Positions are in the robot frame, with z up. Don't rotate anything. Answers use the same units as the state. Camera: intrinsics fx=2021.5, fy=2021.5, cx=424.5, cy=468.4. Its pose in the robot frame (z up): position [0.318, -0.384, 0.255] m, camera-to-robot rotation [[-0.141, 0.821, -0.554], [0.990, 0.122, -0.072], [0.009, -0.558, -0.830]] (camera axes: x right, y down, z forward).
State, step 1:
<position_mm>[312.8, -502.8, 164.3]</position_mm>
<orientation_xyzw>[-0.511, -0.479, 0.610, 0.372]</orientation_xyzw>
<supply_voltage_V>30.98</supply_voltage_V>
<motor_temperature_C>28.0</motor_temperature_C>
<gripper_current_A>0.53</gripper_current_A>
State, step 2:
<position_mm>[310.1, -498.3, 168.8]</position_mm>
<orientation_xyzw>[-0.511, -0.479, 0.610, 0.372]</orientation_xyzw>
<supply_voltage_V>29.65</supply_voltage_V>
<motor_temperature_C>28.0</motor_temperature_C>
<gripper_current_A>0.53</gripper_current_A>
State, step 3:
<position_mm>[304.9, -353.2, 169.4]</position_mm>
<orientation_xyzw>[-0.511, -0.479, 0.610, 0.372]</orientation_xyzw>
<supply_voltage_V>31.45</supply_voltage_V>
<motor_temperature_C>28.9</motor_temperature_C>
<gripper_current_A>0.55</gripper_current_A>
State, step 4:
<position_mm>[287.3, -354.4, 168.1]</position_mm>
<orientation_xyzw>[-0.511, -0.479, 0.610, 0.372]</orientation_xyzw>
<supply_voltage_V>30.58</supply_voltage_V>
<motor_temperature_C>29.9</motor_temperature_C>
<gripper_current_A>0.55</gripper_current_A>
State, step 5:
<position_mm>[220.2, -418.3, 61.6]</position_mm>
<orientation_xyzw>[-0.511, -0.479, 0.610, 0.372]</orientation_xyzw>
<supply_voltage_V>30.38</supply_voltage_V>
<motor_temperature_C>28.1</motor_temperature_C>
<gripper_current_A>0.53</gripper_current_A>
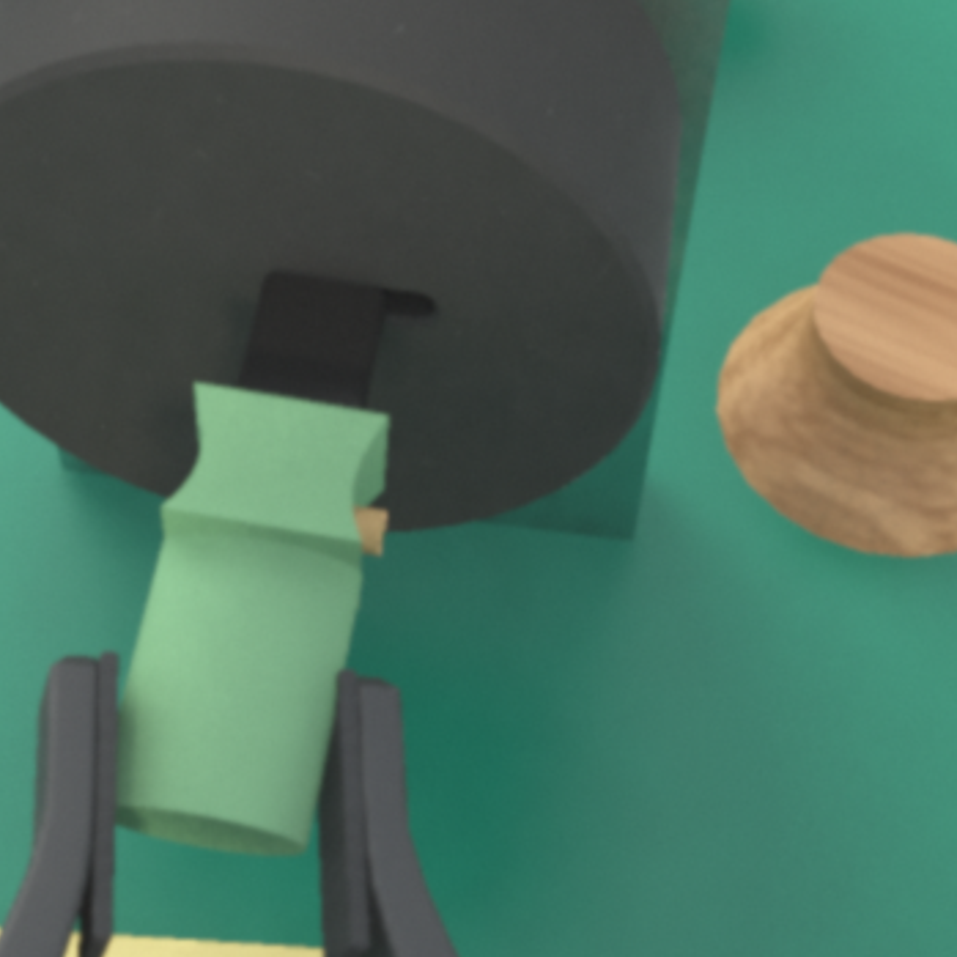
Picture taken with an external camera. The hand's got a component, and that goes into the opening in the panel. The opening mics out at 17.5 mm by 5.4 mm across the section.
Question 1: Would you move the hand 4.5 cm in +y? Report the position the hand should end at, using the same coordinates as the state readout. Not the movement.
[220.2, -373.3, 61.6]
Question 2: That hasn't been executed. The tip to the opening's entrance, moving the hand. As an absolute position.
[219.4, -414.1, 58.1]
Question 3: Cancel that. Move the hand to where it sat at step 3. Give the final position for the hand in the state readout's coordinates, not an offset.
[304.9, -353.2, 169.4]
